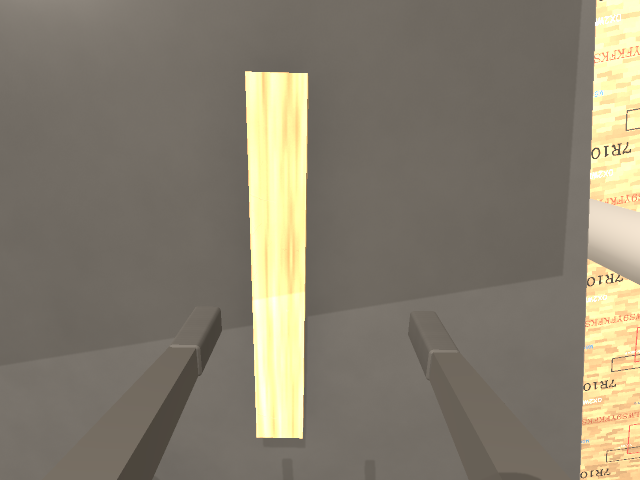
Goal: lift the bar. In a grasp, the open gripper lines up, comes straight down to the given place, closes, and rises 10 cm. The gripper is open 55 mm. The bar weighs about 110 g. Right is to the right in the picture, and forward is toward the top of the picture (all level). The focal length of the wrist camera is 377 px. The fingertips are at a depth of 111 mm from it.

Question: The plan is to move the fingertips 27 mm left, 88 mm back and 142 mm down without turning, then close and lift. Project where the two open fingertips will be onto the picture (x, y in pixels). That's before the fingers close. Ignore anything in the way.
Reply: (242, 330) and (318, 331)

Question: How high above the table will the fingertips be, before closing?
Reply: 6 mm

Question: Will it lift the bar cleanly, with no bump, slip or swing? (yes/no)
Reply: yes

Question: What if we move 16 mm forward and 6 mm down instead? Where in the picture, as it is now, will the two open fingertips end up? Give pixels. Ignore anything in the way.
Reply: (223, 261) and (407, 264)

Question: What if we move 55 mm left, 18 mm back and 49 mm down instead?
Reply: (125, 300) and (253, 303)

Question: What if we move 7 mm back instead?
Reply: (223, 339) and (407, 343)
